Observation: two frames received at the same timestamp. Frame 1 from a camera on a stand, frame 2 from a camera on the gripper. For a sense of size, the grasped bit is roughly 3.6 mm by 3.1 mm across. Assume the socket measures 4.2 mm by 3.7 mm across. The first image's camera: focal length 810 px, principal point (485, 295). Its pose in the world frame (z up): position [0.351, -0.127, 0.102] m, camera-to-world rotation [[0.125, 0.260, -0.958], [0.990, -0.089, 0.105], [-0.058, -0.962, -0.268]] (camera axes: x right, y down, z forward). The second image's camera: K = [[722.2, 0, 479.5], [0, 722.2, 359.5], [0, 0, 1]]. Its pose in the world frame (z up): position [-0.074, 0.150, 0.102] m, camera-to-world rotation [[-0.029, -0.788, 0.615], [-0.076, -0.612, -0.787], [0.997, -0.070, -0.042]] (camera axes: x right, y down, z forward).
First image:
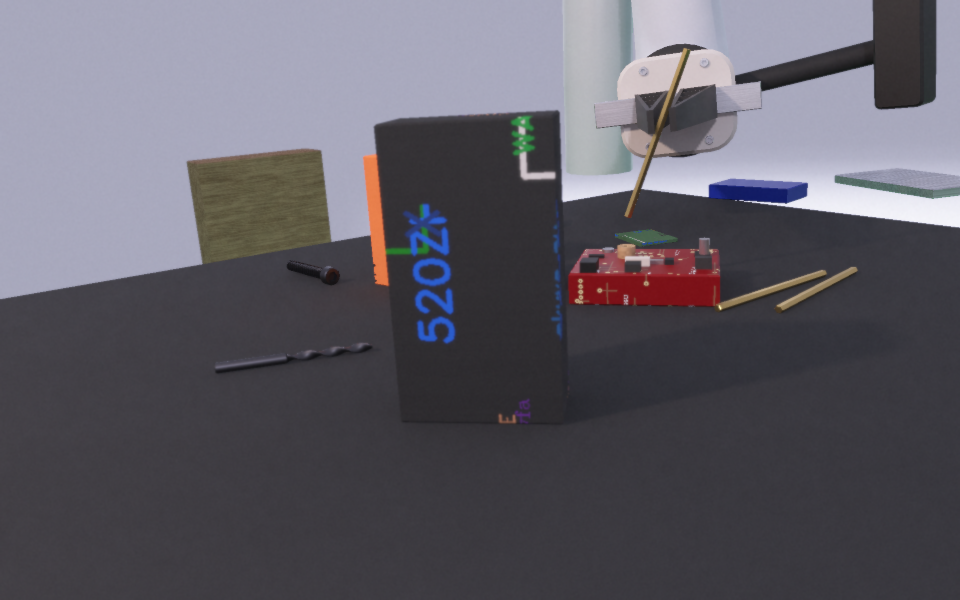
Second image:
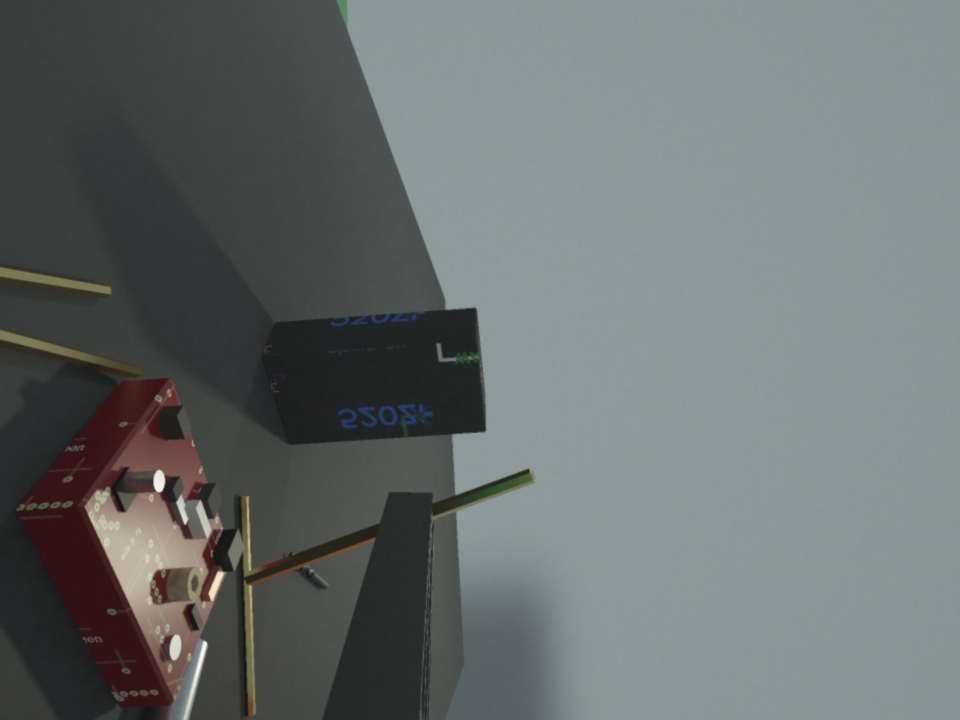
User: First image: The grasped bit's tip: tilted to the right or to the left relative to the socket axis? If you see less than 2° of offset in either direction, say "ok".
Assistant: left

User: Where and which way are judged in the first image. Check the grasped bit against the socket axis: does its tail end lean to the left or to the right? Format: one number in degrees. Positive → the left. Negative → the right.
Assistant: -20

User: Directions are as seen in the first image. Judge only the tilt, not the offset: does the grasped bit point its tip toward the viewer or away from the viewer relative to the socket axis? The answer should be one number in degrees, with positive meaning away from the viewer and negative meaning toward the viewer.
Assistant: 3

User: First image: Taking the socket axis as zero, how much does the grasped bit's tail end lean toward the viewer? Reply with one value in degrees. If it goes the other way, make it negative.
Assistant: 3
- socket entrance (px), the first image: (626, 245)
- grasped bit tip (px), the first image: (627, 216)
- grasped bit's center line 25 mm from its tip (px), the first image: (646, 164)
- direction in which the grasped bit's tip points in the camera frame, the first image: [-0.27, 0.89, 0.36]
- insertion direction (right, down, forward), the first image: [0.06, 0.96, 0.27]
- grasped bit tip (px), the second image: (247, 579)
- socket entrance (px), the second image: (195, 583)
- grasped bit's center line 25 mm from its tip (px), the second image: (335, 547)
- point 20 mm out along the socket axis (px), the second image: (274, 579)
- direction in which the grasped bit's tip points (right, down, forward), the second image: [-0.91, 0.37, 0.19]
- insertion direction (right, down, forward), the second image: [-1.00, 0.07, 0.04]
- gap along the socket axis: 13 mm
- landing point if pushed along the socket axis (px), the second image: (194, 582)
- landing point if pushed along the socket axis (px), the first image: (628, 245)

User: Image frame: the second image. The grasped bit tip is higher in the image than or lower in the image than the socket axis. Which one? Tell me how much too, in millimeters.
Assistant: 0 mm
